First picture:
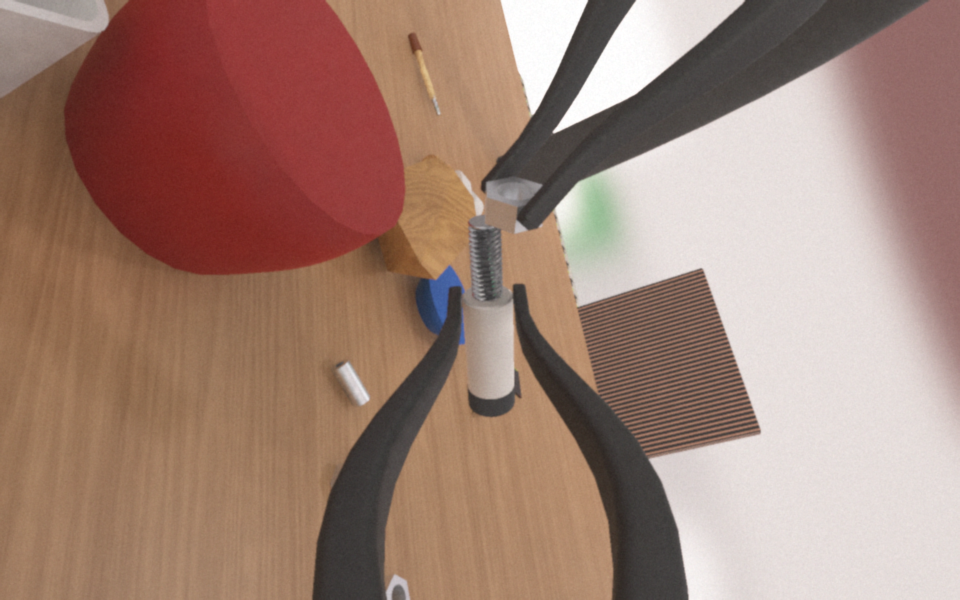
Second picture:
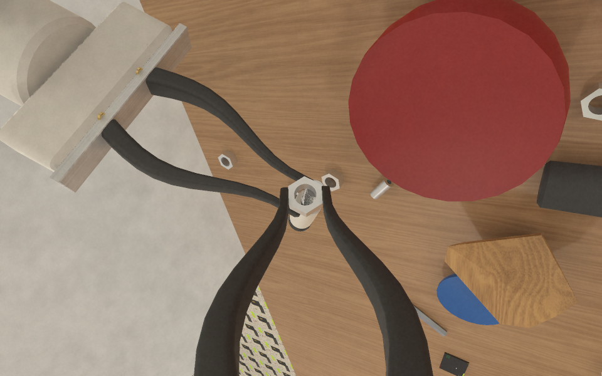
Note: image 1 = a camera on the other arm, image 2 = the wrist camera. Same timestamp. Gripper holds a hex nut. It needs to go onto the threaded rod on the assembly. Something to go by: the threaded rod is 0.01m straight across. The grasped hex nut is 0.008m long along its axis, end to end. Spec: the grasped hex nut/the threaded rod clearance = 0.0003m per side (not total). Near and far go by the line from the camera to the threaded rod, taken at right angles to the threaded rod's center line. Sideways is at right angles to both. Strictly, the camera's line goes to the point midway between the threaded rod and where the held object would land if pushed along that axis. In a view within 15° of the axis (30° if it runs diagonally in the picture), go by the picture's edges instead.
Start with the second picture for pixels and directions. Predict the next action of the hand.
Tilt the hex nut's rear end 6 degrees right and 5 degrees away from the camera, pivoting on its leading end. Move the hex nut 2.4 mm right and 8.0 mm away from the camera. Then guide it straight on.

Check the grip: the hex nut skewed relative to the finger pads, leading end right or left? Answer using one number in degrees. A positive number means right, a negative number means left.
0

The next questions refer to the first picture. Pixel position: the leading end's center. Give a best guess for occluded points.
(512, 217)

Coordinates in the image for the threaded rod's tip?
(484, 220)

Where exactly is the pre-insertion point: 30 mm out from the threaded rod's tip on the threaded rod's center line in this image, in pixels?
(480, 115)

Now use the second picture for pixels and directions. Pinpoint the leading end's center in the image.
(305, 199)

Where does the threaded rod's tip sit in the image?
(315, 188)

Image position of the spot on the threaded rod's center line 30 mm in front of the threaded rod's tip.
(326, 166)

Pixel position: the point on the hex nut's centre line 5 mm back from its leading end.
(305, 196)

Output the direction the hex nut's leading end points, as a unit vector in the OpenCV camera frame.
[0.02, 0.28, 0.96]

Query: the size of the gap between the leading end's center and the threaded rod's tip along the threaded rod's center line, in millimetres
1.4 mm

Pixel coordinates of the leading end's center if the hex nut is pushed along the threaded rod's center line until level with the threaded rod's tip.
(305, 199)

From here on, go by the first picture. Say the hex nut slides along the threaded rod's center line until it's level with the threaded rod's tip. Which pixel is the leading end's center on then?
(512, 222)
